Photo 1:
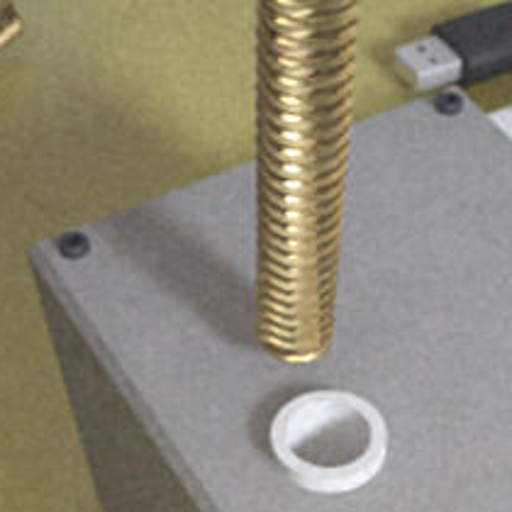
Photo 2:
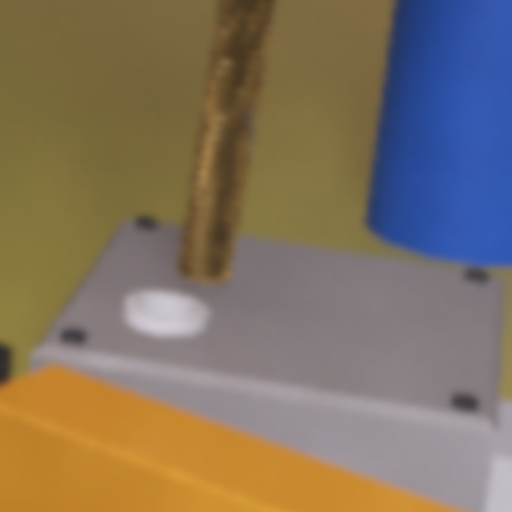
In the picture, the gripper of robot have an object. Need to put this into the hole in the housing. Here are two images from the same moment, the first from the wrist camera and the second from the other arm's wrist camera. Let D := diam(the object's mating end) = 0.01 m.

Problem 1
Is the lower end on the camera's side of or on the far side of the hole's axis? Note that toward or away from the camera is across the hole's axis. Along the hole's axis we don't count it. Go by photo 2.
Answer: Far side

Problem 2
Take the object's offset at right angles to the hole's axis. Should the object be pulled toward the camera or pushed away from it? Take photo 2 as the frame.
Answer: pulled

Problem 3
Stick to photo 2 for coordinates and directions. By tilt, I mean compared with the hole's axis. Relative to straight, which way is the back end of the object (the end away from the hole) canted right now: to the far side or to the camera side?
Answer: Camera side

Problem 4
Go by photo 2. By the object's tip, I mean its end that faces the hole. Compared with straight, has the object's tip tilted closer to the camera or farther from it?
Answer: Farther from the camera.

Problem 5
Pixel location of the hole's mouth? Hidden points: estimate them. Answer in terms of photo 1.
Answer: (328, 433)

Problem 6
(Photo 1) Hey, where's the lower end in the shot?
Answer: (294, 336)

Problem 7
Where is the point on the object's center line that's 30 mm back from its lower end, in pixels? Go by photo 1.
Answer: (303, 113)

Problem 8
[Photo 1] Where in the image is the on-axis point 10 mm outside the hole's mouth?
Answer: (329, 373)

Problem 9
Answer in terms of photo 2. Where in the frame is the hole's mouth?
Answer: (166, 306)

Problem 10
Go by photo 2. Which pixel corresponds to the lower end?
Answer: (203, 274)

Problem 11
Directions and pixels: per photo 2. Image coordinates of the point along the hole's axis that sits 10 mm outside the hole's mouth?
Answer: (172, 249)

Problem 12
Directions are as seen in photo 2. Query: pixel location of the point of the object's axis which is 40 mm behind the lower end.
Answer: (238, 53)

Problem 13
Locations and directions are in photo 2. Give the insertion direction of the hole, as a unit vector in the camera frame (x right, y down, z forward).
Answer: [-0.10, 0.96, 0.24]

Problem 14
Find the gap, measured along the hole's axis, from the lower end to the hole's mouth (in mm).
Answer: 1.5 mm

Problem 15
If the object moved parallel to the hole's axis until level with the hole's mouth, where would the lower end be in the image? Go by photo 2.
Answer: (202, 282)

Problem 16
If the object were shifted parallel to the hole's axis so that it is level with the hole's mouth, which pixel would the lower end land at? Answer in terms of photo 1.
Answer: (294, 345)

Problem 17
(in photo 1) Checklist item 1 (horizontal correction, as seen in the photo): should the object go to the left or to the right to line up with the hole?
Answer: Right

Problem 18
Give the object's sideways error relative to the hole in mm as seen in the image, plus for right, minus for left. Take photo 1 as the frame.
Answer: -4.2 mm

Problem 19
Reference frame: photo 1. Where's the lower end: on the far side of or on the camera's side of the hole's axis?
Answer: Far side

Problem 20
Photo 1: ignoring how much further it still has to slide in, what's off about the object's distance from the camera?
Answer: it's too far
